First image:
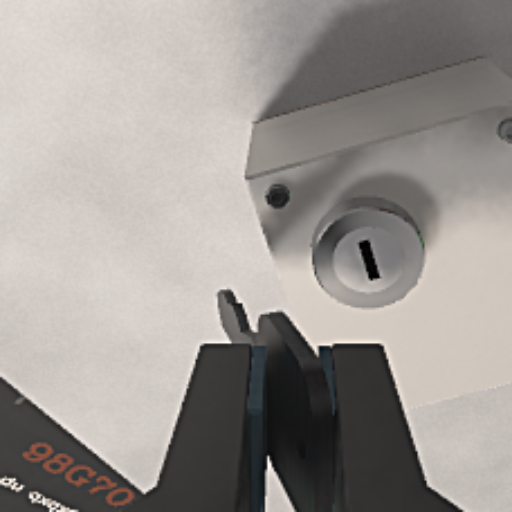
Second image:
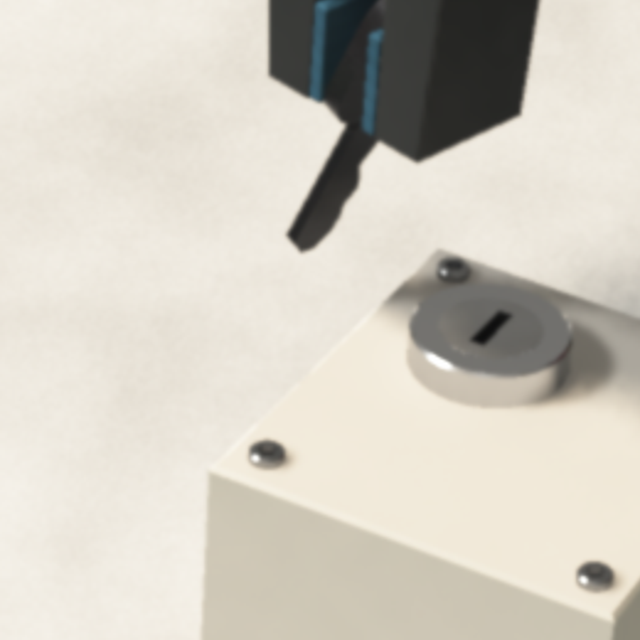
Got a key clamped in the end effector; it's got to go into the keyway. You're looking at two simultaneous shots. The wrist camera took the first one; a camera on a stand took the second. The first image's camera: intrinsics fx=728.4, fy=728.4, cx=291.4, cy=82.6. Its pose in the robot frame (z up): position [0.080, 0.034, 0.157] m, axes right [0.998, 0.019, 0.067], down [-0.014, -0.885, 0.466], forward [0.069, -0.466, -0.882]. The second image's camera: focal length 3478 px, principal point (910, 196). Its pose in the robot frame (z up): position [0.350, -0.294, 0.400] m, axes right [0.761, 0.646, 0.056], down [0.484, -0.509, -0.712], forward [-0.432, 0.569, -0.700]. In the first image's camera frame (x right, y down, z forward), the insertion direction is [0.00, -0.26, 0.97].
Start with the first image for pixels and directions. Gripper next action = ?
Swing the key's tail end 20° to the left and 7° away from the viewer, pivoting on its leading end. Twist it 17° anticlockwise, as seen from its tail end. Shift the key 30 mm to the right and 7 mm toward the viewer. Then guide it straight in.
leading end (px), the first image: (221, 298)
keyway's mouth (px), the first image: (369, 260)
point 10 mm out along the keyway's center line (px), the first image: (374, 286)
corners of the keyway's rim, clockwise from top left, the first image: (357, 242), (368, 239), (380, 277), (369, 280)
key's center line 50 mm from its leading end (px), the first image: (313, 446)
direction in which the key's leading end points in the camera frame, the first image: [-0.34, -0.13, 0.93]
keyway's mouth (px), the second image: (491, 328)
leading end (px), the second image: (303, 246)
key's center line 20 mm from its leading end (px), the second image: (356, 149)
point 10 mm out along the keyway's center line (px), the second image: (497, 268)
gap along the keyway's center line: 2 mm
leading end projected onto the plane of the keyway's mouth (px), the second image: (302, 255)
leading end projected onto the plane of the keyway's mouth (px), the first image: (222, 294)
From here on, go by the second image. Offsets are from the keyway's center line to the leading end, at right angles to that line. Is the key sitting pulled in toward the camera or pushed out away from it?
Pushed out away from the camera, 15 mm.
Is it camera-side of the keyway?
No.
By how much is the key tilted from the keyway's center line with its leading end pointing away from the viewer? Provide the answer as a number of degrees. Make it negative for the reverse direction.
+9
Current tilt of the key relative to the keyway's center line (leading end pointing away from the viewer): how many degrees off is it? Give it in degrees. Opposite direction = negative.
+9
